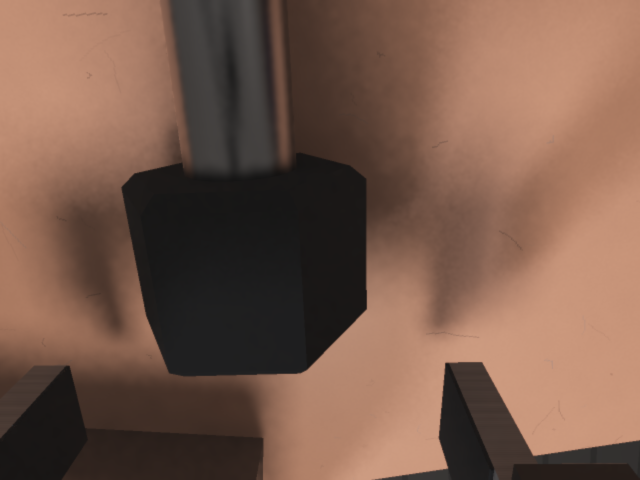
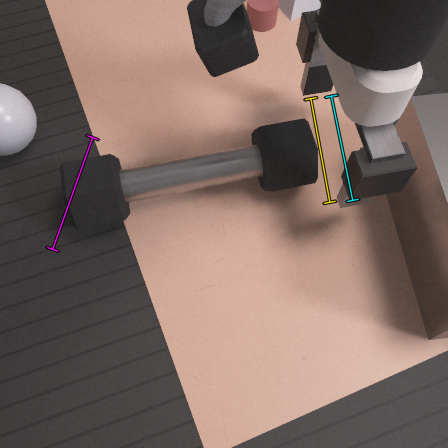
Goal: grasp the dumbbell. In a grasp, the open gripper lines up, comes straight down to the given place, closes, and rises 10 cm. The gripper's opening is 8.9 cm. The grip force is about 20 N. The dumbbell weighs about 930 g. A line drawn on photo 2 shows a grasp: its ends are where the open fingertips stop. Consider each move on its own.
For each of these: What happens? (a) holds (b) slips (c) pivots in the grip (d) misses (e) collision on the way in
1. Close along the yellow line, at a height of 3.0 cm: b
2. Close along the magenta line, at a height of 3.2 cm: b
